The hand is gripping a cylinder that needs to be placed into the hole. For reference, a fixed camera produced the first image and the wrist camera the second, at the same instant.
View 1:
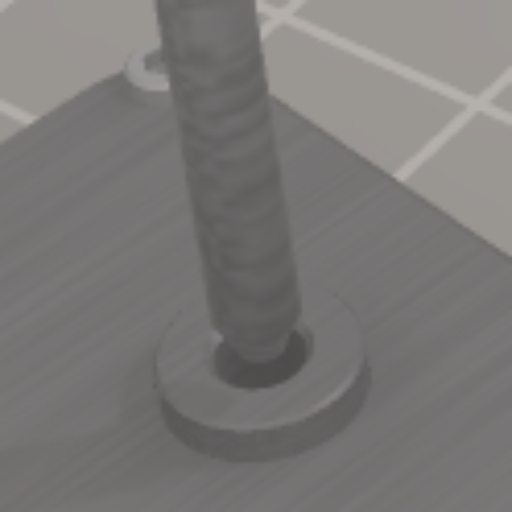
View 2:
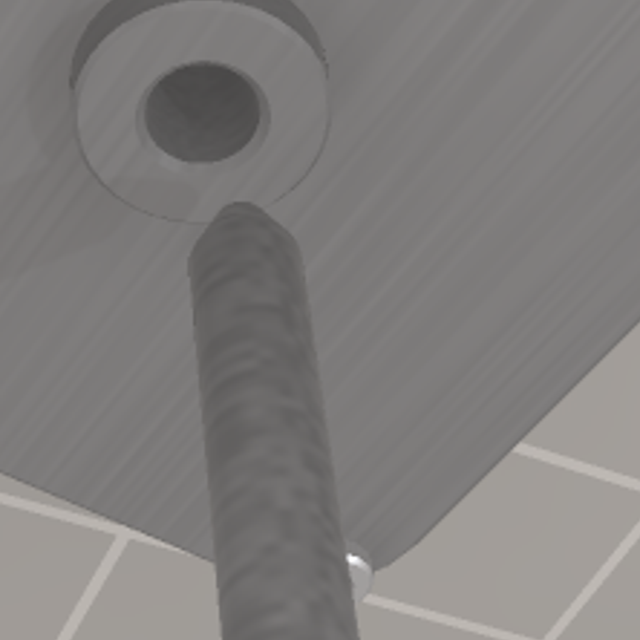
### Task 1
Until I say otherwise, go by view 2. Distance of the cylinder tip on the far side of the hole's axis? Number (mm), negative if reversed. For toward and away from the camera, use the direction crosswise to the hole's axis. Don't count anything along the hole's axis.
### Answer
4.5
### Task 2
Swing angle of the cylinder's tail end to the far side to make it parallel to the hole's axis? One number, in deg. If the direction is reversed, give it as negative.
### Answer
0
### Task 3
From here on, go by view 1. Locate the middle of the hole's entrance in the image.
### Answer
(259, 349)
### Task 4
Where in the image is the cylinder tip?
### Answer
(262, 347)
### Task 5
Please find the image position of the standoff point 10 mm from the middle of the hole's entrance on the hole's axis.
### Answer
(243, 256)
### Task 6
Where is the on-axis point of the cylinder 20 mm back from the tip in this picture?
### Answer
(229, 154)
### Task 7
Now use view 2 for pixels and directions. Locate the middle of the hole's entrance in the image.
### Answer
(203, 120)
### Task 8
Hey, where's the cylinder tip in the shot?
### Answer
(240, 222)
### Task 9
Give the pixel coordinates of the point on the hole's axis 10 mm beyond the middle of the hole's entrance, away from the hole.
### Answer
(213, 216)
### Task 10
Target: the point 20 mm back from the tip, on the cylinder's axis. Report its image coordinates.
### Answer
(266, 439)
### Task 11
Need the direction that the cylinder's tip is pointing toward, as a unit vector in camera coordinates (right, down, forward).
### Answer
[-0.10, -0.72, 0.69]
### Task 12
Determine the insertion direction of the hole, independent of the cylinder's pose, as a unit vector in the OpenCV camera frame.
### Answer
[-0.10, -0.72, 0.69]
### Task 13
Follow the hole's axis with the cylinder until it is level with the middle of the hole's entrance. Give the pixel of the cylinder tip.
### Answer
(235, 177)
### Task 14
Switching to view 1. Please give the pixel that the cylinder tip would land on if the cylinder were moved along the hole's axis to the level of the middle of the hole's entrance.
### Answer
(269, 392)
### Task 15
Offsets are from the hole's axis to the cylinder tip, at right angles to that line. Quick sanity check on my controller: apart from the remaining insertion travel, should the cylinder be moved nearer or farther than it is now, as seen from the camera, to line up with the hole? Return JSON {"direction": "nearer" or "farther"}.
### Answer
{"direction": "farther"}
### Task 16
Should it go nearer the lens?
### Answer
No
